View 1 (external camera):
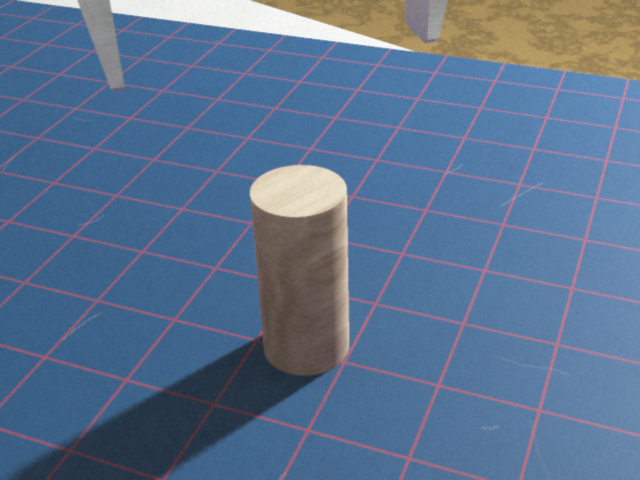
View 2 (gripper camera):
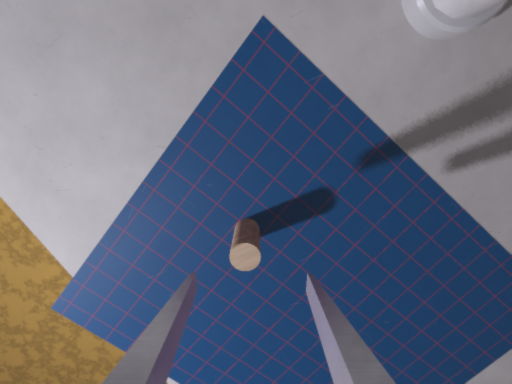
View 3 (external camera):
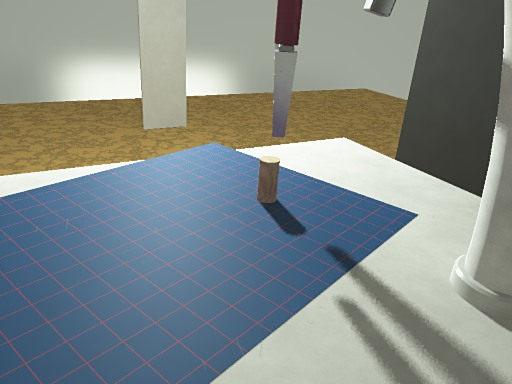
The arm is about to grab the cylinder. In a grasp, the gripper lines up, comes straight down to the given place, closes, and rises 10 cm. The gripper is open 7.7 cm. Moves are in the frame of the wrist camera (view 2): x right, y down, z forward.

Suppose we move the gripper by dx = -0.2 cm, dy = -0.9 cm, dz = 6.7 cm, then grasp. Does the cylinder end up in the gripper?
Yes.
